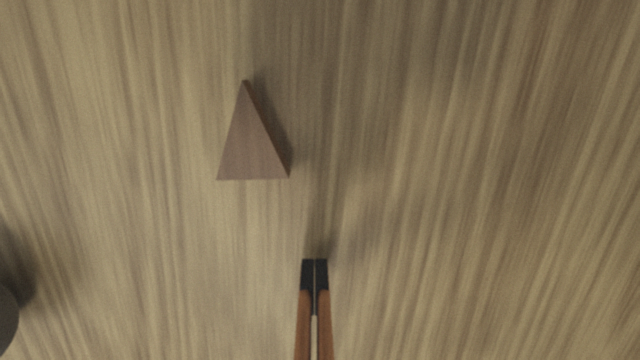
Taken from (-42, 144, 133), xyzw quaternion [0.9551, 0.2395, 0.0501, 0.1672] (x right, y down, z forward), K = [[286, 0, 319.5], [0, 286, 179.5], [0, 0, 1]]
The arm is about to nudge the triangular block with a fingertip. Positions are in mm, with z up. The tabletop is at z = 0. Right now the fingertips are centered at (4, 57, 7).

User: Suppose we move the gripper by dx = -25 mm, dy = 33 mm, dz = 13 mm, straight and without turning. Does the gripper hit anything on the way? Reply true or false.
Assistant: false

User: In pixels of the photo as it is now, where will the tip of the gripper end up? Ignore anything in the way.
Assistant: (298, 213)

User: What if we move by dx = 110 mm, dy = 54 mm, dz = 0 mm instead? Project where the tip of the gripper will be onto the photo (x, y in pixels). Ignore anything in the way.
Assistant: (540, 277)

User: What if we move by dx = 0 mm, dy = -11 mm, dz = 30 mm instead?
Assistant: (302, 333)

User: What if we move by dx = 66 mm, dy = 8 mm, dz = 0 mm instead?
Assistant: (423, 306)

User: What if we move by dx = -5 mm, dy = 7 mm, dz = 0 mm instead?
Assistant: (312, 257)

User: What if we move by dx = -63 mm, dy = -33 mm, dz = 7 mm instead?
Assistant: (172, 280)
